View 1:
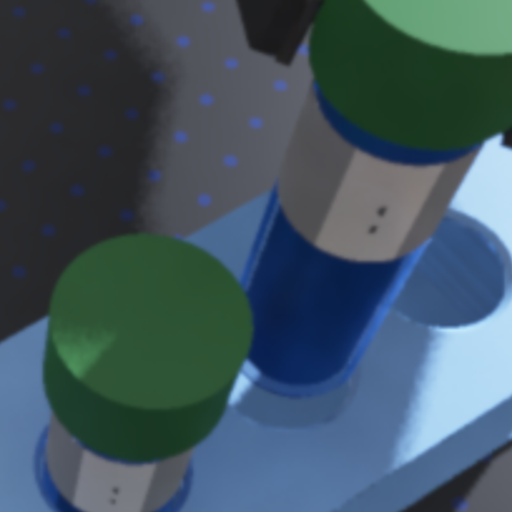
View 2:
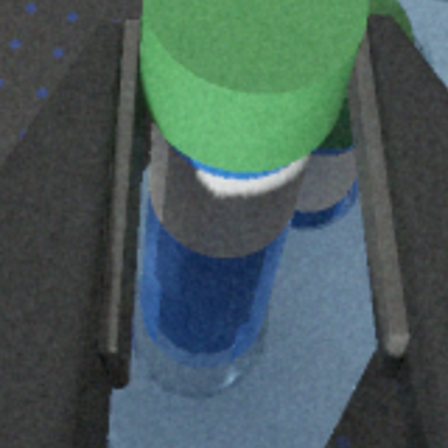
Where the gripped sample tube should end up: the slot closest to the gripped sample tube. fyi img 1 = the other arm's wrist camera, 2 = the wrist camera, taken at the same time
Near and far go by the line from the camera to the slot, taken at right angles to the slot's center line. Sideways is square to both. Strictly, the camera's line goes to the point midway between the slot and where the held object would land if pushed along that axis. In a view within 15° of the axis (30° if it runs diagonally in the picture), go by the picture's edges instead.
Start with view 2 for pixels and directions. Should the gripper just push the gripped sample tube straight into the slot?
Yes. It's lined up and straight, so guide it straight in.
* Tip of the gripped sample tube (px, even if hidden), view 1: (290, 341)
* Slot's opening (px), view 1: (282, 363)
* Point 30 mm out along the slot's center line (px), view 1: (342, 230)
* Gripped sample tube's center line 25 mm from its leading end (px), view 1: (343, 228)
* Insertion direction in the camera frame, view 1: [0.03, 0.46, 0.89]
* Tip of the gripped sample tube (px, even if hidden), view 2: (203, 299)
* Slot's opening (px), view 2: (198, 315)
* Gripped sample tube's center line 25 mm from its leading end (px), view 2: (219, 208)
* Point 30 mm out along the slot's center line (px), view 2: (218, 210)
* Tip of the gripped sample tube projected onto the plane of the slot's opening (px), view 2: (200, 316)
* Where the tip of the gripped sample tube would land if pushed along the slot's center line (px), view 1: (281, 362)
